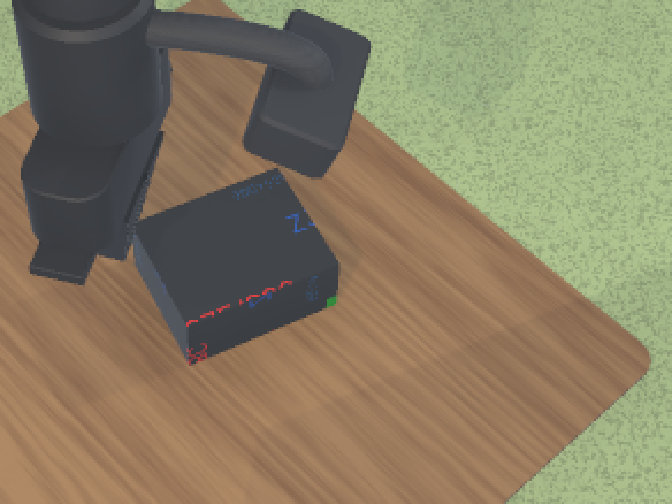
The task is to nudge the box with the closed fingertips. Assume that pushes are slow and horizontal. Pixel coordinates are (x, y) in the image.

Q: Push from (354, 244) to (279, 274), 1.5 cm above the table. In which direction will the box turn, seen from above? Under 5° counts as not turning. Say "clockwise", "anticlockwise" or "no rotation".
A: clockwise
